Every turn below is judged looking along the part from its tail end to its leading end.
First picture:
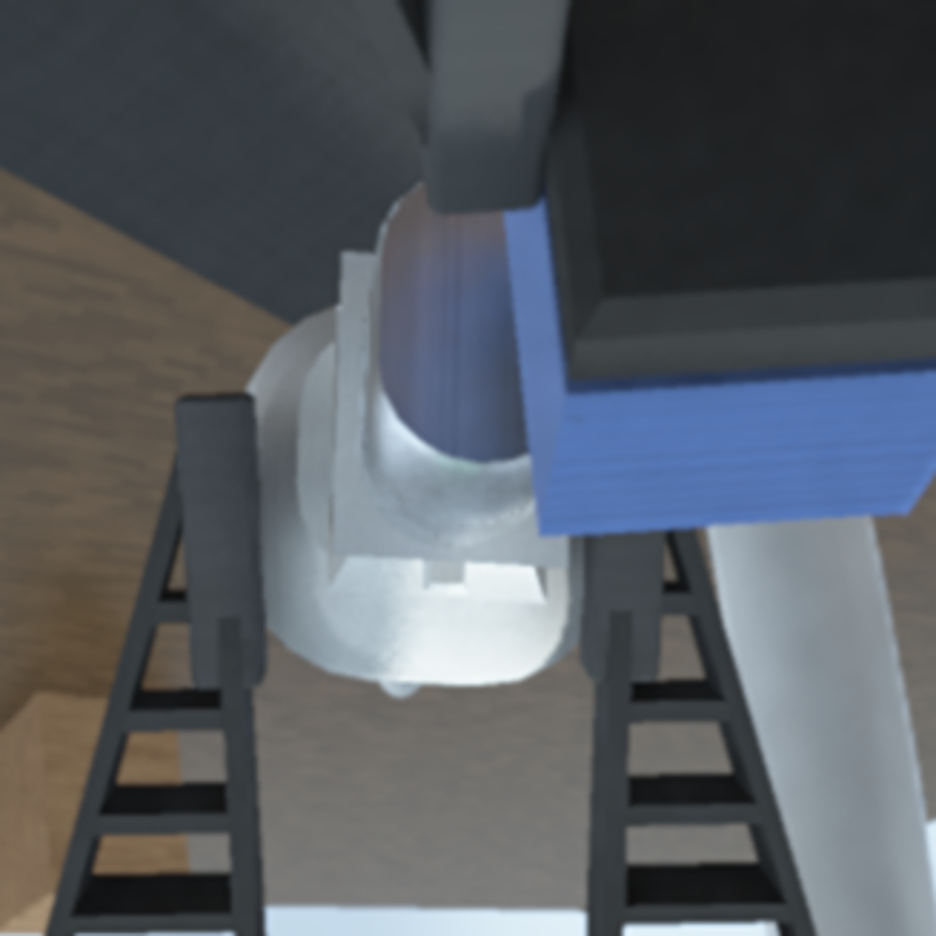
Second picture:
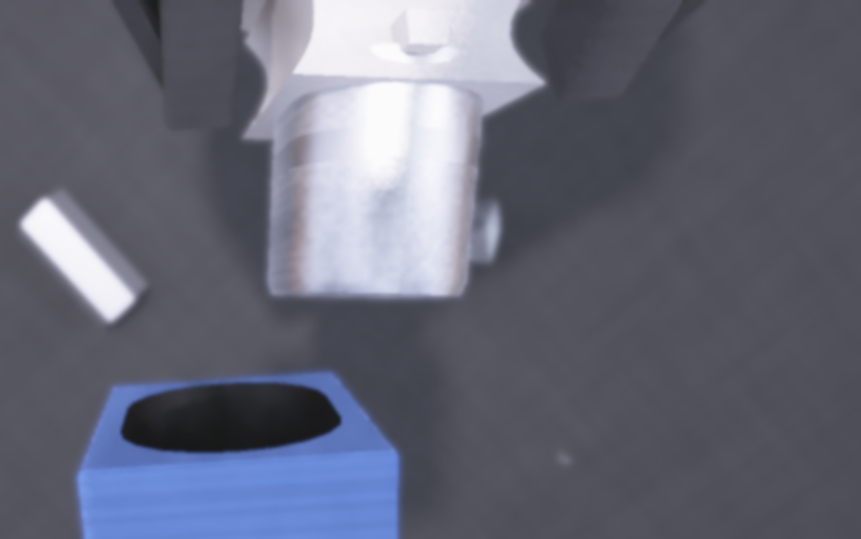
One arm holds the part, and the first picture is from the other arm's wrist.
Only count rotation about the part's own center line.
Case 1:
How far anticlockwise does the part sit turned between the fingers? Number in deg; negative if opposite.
+3
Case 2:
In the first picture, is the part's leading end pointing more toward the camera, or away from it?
Toward
